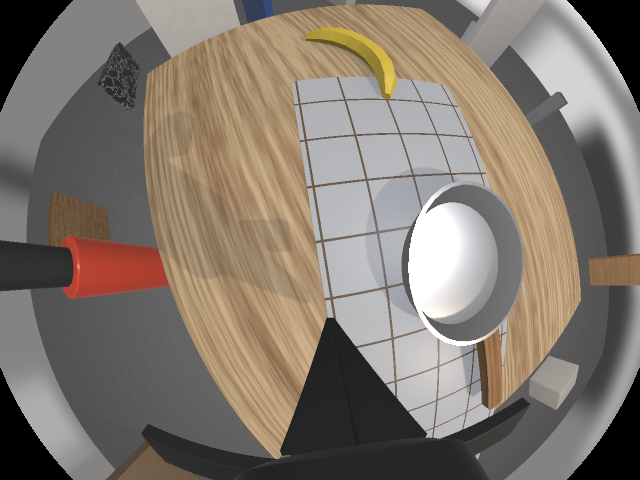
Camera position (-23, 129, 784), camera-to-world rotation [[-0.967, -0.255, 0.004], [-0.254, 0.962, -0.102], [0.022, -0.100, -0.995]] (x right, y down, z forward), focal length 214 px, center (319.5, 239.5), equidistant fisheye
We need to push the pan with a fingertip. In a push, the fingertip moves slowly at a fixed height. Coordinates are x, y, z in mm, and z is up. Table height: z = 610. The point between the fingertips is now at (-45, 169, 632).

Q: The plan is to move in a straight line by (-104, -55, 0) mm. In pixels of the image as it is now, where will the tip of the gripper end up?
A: (462, 279)

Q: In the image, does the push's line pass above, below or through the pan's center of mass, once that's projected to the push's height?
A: Through it

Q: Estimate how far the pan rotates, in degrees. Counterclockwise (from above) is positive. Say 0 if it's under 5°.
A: 0
